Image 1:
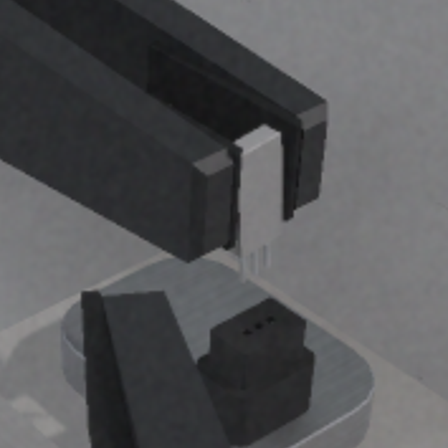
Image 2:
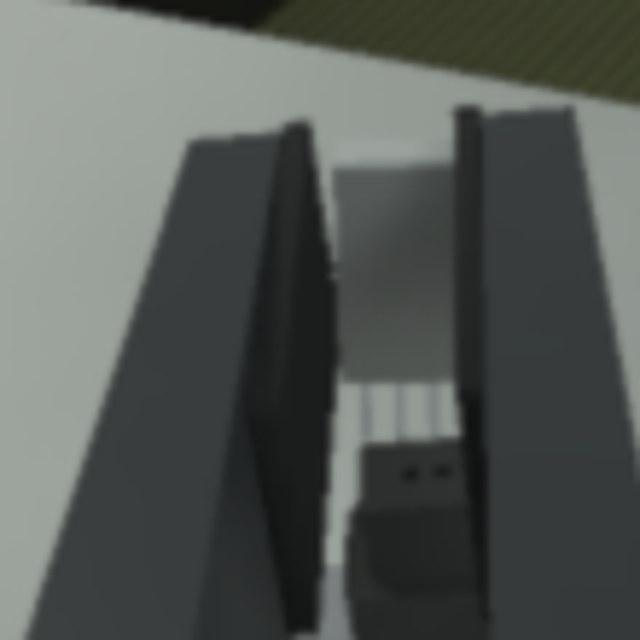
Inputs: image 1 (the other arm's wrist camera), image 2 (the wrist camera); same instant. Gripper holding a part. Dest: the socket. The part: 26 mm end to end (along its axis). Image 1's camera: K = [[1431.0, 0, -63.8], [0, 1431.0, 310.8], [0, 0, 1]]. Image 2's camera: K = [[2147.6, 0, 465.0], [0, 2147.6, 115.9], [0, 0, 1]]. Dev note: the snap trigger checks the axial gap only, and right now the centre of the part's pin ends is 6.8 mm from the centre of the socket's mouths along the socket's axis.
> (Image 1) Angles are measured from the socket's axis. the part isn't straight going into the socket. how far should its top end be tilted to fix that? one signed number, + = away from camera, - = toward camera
+3°
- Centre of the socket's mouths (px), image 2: (442, 470)
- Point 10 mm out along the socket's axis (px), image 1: (262, 275)
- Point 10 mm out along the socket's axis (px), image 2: (429, 368)
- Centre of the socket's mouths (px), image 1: (258, 325)
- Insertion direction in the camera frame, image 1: [0.07, 0.78, 0.62]
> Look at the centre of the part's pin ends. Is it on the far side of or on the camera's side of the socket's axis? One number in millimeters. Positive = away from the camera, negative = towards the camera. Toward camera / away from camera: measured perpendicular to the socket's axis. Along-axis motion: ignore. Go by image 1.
+4.5
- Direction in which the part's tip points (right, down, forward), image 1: [0.16, 0.75, 0.64]
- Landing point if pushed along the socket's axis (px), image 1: (252, 307)
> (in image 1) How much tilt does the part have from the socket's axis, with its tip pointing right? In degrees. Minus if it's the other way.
+5
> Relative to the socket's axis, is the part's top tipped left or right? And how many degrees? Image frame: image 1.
Left, 5°
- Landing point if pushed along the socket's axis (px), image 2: (410, 506)
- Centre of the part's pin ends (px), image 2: (400, 436)
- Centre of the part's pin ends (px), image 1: (255, 273)
